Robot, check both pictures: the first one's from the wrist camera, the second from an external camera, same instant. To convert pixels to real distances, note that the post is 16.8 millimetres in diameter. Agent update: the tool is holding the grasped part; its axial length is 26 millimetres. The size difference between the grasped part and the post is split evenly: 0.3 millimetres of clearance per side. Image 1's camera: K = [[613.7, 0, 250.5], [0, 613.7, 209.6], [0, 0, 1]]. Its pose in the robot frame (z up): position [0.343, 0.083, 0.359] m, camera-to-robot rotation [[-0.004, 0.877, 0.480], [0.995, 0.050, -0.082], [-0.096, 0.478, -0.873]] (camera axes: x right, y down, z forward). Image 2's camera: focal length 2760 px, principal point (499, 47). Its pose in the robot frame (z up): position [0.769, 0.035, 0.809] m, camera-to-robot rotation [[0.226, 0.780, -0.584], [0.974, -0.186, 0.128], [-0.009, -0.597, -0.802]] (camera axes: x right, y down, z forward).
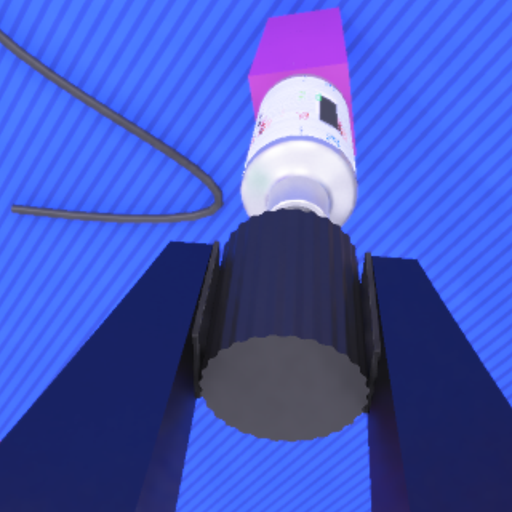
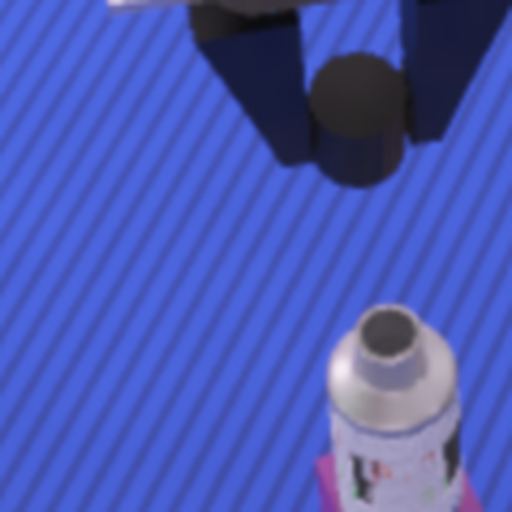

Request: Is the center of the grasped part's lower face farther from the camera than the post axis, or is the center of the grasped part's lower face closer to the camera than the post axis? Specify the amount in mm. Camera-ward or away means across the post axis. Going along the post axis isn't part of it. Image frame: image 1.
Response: 22 mm closer
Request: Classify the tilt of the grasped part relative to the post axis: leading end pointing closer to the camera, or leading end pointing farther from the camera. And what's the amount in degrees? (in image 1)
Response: 7.9° closer
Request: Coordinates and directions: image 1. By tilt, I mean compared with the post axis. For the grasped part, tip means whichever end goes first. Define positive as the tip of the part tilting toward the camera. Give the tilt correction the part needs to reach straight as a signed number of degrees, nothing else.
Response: -7.9
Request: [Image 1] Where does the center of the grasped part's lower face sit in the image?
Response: (289, 262)
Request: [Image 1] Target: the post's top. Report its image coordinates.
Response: (296, 229)
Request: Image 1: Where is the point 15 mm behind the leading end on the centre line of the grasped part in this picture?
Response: (286, 329)
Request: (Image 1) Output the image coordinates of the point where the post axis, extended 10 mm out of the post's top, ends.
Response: (295, 250)
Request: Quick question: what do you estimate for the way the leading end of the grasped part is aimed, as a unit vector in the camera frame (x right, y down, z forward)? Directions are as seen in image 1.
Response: [0.08, -0.59, 0.80]
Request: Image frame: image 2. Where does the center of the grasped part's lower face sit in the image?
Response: (358, 146)
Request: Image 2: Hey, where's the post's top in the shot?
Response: (388, 332)
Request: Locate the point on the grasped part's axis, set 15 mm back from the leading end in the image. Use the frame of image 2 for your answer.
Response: (358, 117)
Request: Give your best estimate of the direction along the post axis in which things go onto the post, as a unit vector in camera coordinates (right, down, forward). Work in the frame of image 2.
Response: [0.01, 0.60, 0.80]
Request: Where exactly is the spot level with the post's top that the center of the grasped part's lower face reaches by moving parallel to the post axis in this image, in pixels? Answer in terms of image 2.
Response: (368, 258)
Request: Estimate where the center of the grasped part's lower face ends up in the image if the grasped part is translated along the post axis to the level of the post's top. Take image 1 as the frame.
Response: (297, 148)
